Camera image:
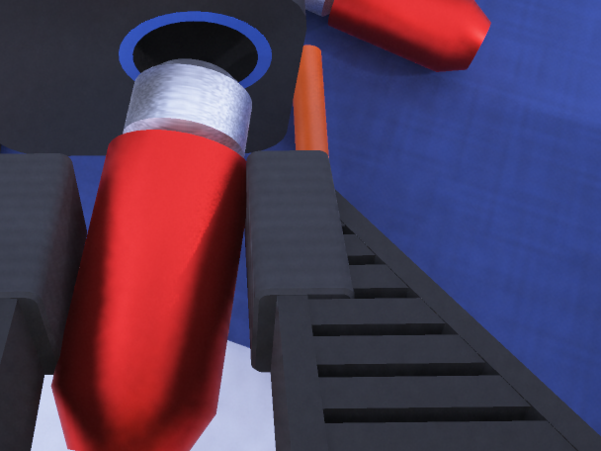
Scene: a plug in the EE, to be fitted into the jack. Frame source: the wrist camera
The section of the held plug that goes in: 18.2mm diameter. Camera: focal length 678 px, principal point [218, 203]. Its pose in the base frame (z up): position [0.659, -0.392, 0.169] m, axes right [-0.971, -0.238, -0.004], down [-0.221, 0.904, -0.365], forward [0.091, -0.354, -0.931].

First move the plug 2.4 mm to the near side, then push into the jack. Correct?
Not yet. Tilt the plug's back end 9.5° right, pivoting on its tip. Then make that move, and push it straight in.

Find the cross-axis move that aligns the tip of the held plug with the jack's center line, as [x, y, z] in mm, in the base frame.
[0.0, 0.0, 2.4]

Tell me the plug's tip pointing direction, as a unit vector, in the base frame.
[0.09, -1.00, 0.00]
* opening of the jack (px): [195, 59]
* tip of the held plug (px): [195, 82]
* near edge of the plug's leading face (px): [195, 59]
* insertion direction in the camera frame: [-0.01, -0.93, 0.37]
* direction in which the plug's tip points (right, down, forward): [0.15, -0.92, 0.36]
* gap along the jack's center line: 2.6 mm
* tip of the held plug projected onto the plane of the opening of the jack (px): [195, 67]
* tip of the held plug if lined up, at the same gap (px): [195, 74]
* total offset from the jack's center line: 2.4 mm
